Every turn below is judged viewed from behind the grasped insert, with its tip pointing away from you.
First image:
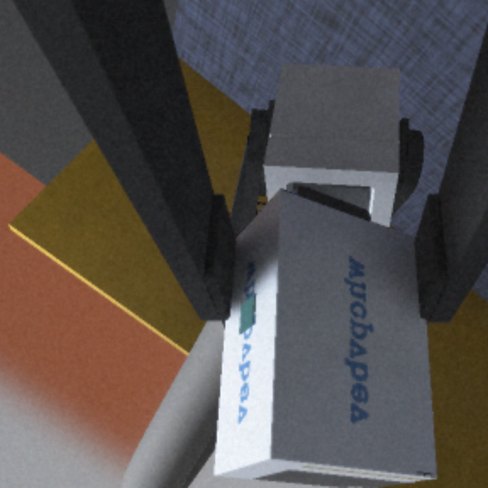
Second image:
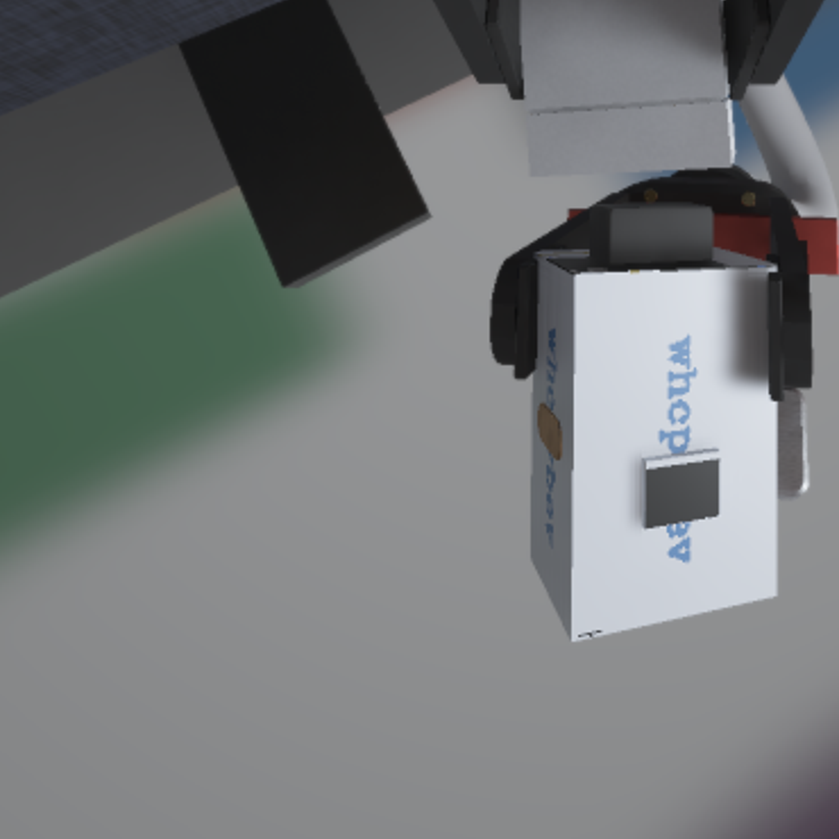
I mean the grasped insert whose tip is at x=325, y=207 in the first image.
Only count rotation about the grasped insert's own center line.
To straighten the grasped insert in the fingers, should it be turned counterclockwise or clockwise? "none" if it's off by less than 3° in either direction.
Counterclockwise
